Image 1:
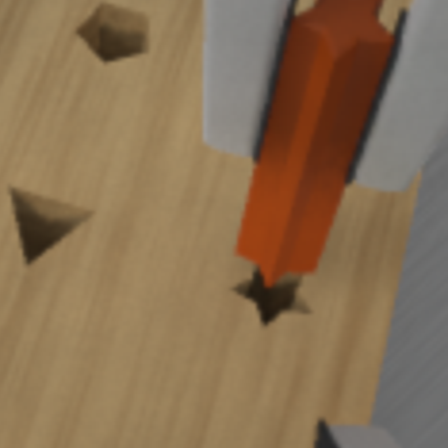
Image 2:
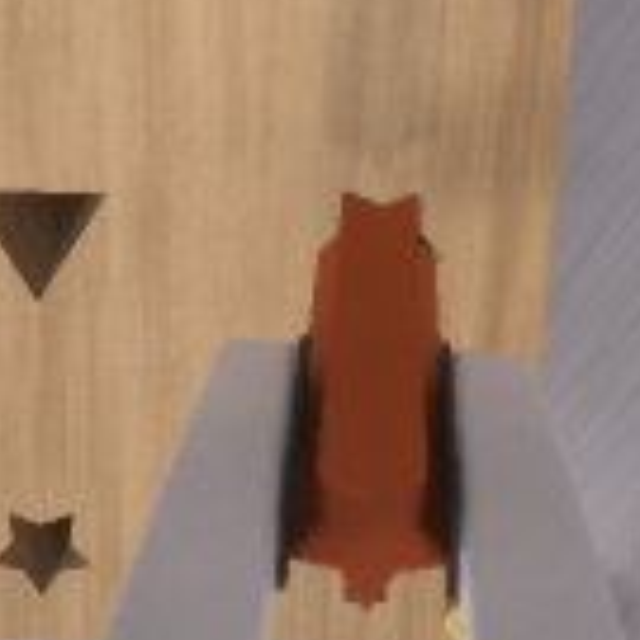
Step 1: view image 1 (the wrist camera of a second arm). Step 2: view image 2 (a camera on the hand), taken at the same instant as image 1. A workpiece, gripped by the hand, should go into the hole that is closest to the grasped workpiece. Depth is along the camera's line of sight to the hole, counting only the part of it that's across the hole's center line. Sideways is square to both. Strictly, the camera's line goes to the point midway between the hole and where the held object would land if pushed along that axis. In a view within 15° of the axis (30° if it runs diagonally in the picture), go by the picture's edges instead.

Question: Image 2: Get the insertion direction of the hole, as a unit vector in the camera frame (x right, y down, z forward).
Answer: [-0.03, -0.30, 0.95]

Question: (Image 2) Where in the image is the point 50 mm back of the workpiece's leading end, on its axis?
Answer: (370, 491)

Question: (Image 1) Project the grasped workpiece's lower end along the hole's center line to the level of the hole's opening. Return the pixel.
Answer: (269, 271)

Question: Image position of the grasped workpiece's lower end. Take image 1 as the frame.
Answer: (276, 254)

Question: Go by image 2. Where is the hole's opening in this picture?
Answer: (386, 241)

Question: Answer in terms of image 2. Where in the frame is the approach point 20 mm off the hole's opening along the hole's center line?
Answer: (394, 322)

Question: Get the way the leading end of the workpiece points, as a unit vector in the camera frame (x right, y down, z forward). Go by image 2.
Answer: [0.02, -0.29, 0.96]

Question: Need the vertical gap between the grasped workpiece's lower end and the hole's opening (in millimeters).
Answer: 5.6 mm

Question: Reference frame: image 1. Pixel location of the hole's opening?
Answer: (274, 289)

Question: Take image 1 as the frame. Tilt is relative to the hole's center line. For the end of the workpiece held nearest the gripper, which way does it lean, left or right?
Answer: left

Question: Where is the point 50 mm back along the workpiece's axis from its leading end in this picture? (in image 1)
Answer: (335, 50)

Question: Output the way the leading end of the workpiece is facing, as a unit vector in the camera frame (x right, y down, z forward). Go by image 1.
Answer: [0.05, 0.51, 0.86]

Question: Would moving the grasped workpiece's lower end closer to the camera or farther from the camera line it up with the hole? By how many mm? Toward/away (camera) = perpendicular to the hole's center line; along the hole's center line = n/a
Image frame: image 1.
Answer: Closer, 2.8 mm

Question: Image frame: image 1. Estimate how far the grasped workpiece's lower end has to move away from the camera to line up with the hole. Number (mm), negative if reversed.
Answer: -2.8

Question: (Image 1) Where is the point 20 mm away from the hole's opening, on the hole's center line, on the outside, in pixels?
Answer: (299, 228)

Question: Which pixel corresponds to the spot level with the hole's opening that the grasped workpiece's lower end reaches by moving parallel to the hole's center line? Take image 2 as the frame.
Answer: (375, 215)

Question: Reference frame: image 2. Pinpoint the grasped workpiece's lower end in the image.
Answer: (377, 235)

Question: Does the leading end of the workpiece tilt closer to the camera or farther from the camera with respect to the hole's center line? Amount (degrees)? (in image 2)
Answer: Farther, 1°
